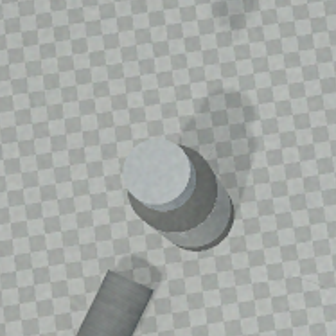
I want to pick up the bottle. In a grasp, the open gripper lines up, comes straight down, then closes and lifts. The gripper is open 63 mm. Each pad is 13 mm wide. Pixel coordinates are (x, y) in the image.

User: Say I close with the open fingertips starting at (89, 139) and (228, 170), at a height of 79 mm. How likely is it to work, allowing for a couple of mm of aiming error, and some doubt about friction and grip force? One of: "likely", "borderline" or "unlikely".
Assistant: borderline
